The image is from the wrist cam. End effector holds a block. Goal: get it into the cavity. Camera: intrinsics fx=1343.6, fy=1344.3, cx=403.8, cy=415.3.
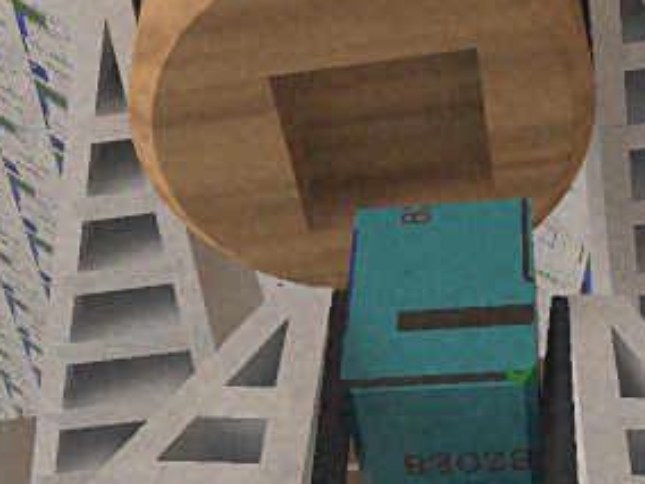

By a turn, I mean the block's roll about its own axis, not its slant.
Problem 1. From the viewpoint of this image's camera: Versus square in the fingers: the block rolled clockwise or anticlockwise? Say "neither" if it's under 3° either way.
Anticlockwise

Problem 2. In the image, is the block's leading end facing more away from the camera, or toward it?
Away

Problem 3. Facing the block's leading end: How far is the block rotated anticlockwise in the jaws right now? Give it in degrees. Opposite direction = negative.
-7
